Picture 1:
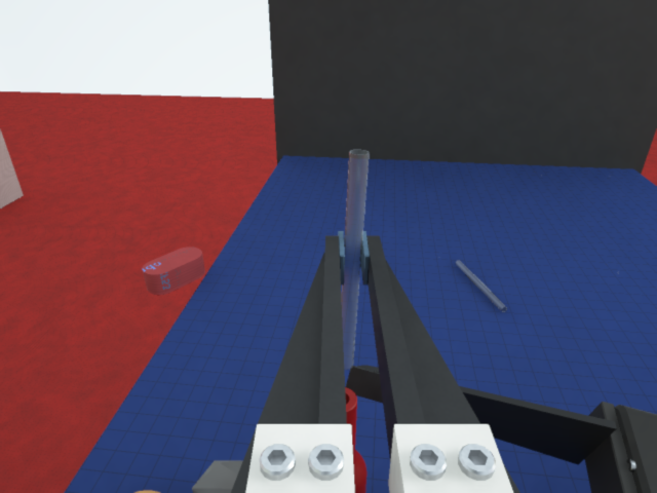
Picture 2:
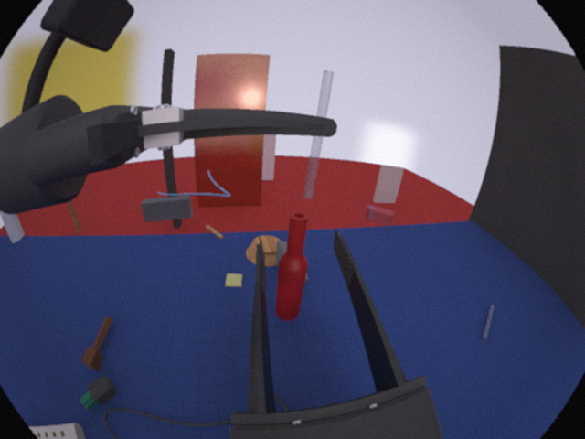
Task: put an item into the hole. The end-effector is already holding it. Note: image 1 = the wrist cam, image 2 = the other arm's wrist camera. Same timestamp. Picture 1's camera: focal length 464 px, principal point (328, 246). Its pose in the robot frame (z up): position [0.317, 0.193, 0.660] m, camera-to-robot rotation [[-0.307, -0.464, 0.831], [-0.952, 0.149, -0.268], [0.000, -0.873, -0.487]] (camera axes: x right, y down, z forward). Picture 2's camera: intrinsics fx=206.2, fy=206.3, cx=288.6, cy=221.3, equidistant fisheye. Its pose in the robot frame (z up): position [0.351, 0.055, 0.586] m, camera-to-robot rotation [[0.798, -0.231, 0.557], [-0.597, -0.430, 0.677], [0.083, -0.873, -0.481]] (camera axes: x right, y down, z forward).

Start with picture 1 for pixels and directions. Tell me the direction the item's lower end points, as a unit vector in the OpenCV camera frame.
[-0.03, 0.89, 0.45]
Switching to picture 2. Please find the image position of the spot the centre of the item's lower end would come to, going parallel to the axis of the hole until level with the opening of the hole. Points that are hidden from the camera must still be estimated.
(305, 216)
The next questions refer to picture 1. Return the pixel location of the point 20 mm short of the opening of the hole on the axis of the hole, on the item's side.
(341, 359)
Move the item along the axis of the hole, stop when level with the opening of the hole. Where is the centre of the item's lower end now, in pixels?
(344, 391)
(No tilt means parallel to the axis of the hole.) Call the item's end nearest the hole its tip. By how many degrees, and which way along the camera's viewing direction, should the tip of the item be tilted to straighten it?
2° away from the camera
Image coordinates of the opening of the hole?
(340, 398)
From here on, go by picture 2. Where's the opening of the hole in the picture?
(299, 215)
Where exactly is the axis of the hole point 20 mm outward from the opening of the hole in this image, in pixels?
(302, 188)
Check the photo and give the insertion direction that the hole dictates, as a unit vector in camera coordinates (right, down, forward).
[-0.08, 0.87, 0.48]
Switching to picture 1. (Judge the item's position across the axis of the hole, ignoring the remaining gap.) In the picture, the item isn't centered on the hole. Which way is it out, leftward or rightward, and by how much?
Rightward, 2 mm
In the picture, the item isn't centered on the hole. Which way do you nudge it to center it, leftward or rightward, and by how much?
Leftward, 2 mm
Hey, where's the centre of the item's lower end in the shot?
(345, 364)
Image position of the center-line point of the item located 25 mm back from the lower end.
(349, 309)
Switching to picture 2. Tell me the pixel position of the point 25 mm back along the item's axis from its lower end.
(314, 160)
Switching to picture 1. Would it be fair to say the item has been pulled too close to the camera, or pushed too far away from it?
pushed
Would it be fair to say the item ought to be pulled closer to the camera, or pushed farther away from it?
pulled
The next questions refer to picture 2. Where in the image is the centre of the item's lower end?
(307, 197)
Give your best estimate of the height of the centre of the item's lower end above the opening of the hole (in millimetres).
14
